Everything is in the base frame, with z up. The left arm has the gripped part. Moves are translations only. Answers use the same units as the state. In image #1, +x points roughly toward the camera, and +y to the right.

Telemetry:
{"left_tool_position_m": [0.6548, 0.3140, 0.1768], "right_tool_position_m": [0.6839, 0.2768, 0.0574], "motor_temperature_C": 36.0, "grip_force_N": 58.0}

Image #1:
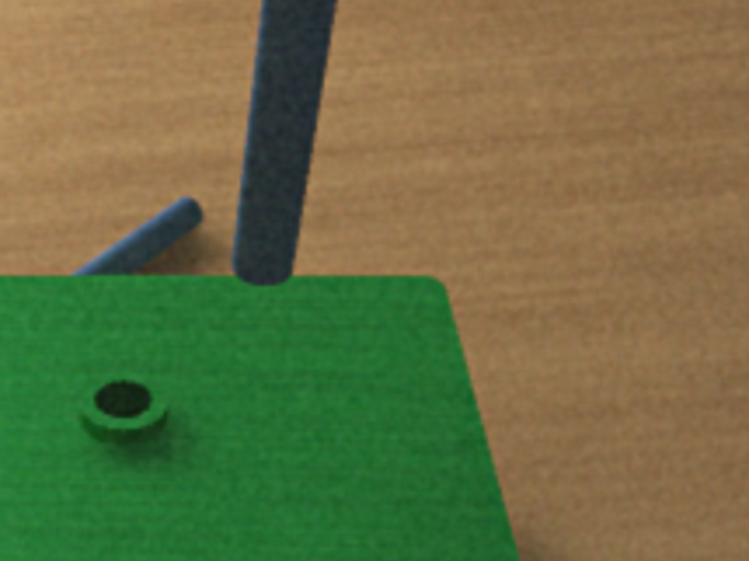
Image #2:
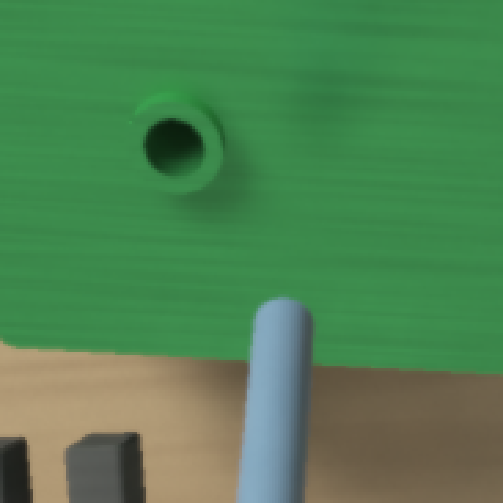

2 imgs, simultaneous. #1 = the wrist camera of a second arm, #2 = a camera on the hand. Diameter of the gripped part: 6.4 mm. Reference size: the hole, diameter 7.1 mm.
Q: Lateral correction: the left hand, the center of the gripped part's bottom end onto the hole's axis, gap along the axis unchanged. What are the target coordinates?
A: [0.6473, 0.2995, 0.1768]

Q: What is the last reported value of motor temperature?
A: 36.0 C

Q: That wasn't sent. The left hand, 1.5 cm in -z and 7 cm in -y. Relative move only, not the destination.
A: [0.0000, -0.0700, -0.0150]
